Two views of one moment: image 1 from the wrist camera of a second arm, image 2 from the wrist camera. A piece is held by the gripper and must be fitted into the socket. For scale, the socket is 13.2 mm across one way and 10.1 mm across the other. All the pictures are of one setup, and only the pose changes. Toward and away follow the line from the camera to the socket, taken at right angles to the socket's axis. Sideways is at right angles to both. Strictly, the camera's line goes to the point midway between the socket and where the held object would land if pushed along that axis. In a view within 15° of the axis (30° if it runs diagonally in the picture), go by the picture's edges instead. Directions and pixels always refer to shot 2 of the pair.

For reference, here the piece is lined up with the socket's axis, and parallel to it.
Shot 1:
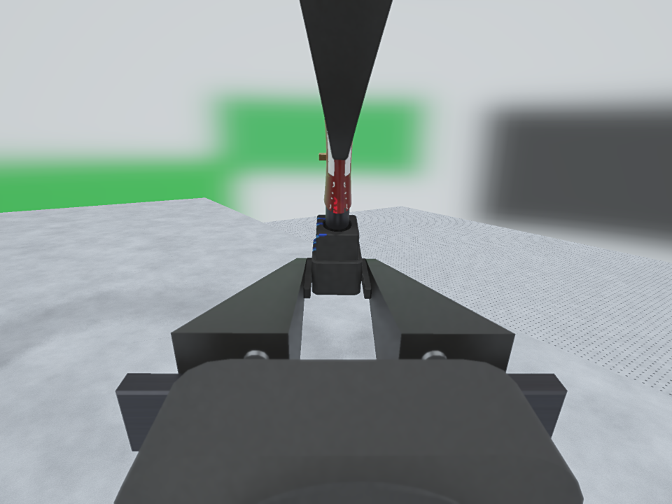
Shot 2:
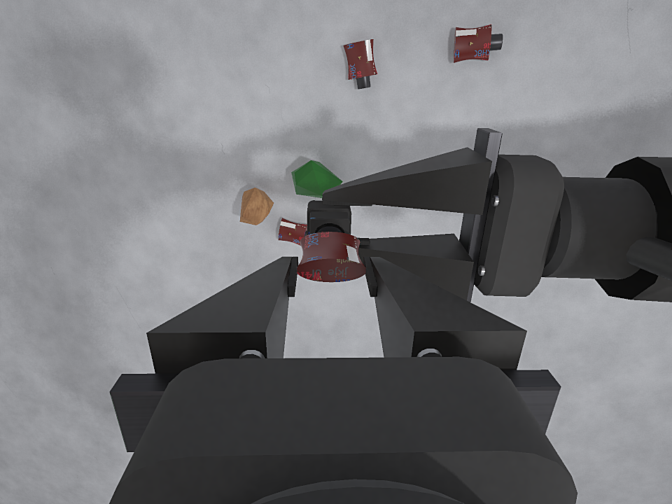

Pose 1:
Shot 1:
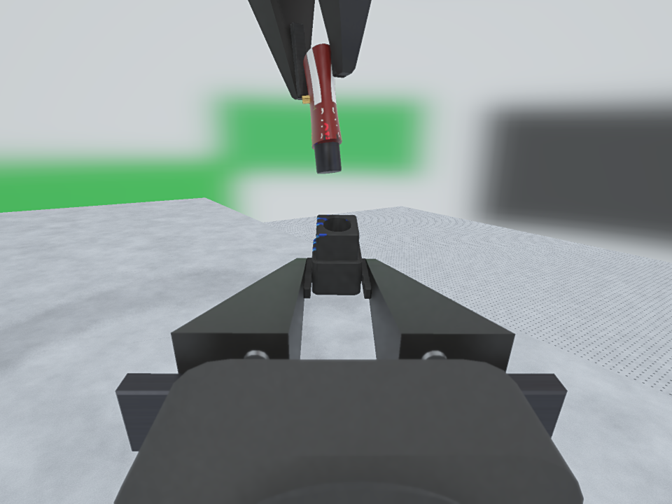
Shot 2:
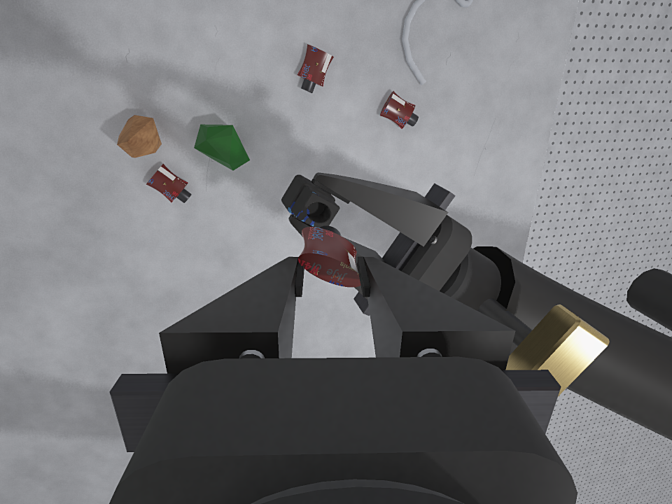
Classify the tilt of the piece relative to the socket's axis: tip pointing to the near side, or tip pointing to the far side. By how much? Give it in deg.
far side, 17°
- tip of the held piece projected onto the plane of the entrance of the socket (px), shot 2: x=315, y=218

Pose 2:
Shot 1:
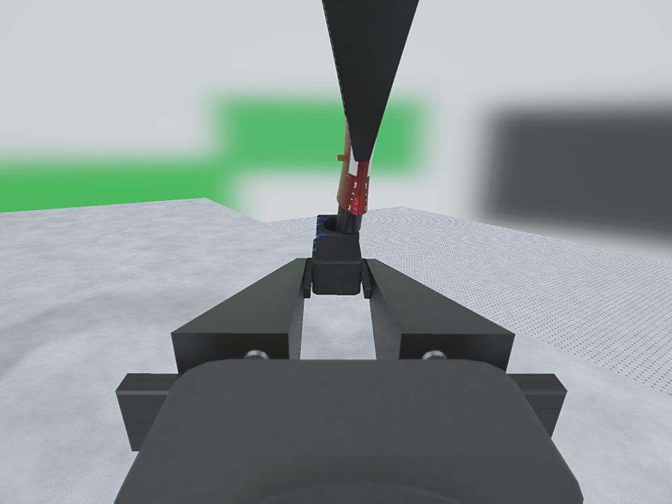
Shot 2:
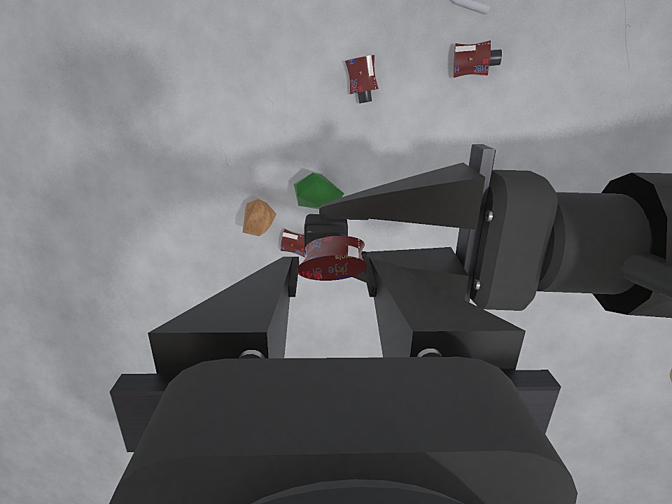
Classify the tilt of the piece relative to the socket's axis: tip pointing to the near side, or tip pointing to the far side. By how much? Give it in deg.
far side, 5°
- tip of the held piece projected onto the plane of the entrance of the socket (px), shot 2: x=335, y=240

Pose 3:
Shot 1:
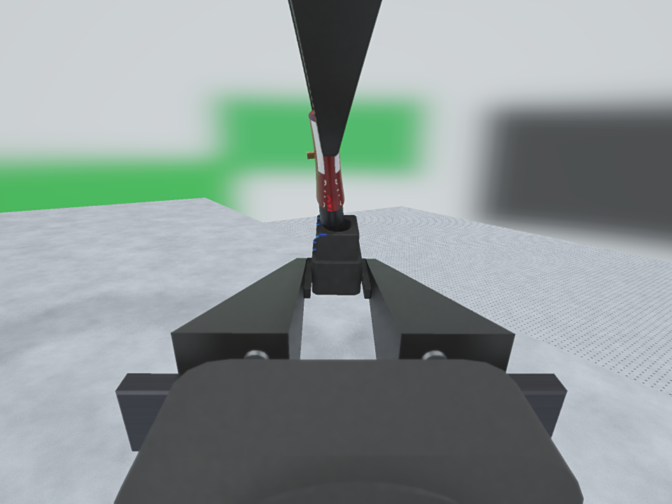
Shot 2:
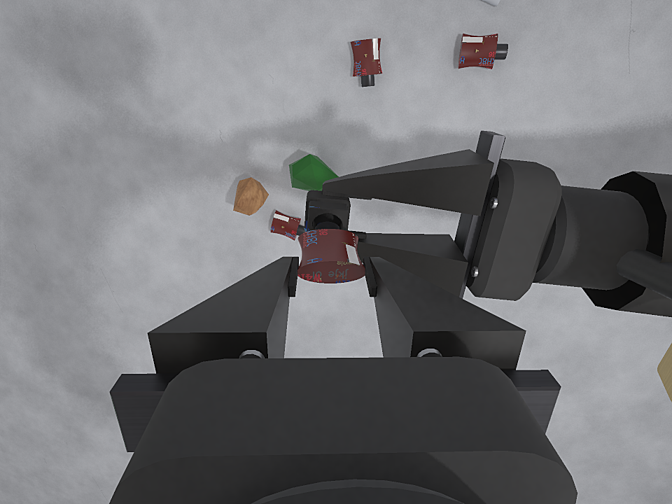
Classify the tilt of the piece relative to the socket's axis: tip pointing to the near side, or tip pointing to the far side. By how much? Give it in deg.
near side, 5°
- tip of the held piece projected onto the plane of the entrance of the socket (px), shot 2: x=327, y=228

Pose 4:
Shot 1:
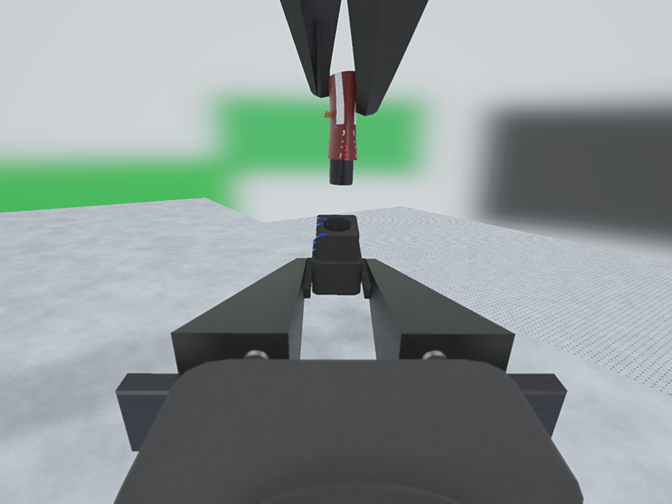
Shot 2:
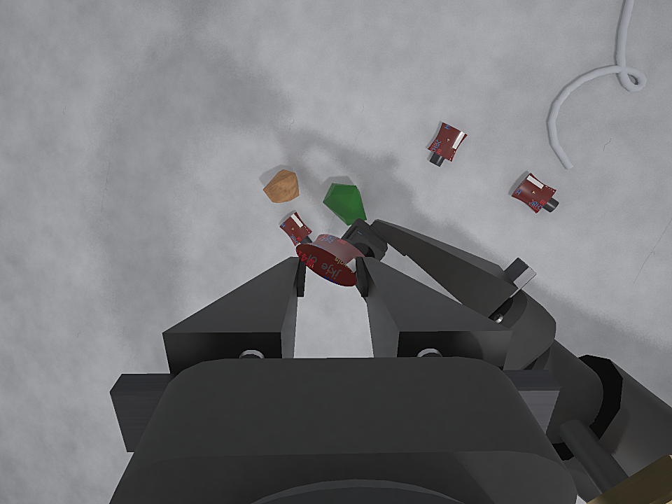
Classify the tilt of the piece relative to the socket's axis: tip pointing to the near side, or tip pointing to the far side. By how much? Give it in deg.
far side, 6°
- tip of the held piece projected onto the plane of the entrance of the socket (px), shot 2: x=349, y=241
